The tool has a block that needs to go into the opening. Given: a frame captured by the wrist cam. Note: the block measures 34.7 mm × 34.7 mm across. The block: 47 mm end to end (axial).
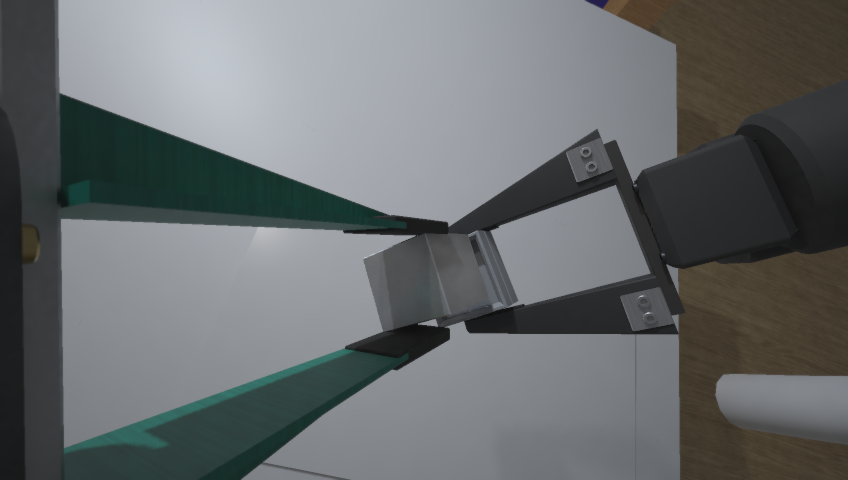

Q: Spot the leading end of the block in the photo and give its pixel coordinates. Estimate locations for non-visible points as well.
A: (449, 275)
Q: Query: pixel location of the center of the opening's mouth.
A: (457, 281)
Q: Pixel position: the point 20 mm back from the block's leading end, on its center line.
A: (432, 278)
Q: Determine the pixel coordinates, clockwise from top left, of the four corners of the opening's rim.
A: (420, 262), (474, 238), (499, 302), (441, 321)
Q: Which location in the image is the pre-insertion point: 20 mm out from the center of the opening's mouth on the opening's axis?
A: (441, 285)
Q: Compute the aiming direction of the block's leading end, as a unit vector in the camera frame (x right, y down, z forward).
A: [0.49, -0.01, 0.87]
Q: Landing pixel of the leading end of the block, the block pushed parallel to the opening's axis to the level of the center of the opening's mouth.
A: (457, 273)
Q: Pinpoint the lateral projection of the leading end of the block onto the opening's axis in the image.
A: (449, 283)
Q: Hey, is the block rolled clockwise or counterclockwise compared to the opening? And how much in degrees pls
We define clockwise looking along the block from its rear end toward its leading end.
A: clockwise, 2.9°
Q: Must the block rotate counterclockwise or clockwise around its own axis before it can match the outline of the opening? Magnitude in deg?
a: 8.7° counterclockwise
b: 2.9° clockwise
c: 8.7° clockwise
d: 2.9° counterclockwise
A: d
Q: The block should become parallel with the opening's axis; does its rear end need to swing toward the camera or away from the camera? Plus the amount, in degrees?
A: away, 0.7°
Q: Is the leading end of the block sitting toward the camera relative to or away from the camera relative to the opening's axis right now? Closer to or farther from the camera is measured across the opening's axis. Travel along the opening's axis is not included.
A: toward
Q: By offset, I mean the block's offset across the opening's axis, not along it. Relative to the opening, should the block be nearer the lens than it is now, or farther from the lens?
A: Farther
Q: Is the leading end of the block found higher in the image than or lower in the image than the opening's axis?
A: higher
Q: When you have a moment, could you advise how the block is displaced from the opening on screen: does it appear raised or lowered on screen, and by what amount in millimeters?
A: Raised, 4.2 mm
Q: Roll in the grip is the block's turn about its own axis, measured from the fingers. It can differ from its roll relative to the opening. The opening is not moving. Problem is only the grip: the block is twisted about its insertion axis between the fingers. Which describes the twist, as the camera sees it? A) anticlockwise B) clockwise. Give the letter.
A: A
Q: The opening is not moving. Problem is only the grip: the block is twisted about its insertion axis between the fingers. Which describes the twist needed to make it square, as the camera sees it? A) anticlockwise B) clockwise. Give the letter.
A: B
